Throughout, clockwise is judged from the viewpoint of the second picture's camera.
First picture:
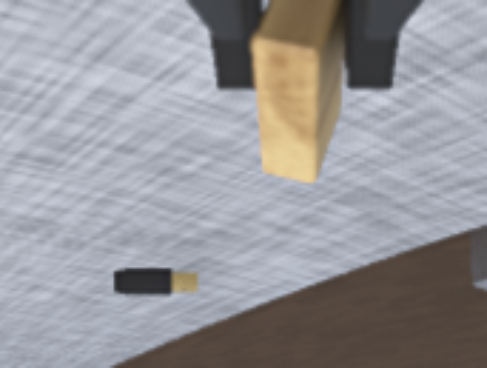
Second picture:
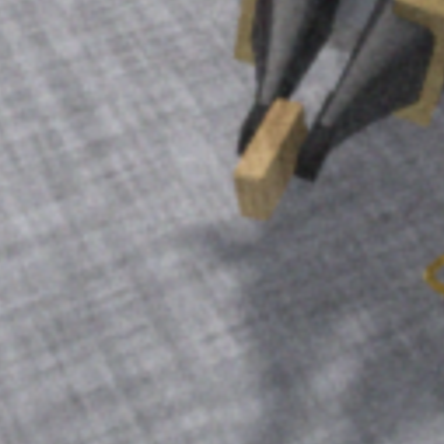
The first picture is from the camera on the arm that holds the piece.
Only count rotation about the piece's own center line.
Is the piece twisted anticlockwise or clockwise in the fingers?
Anticlockwise
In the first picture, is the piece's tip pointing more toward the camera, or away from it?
Away
